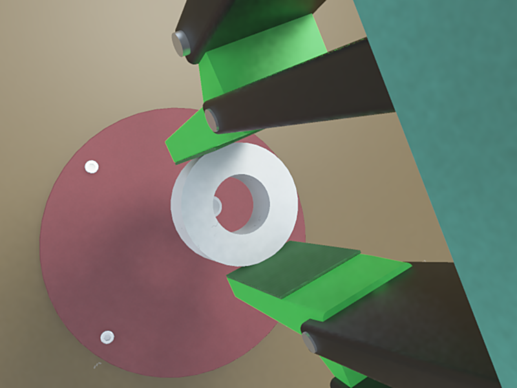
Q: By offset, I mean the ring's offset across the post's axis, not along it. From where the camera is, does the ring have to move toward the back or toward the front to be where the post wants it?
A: front
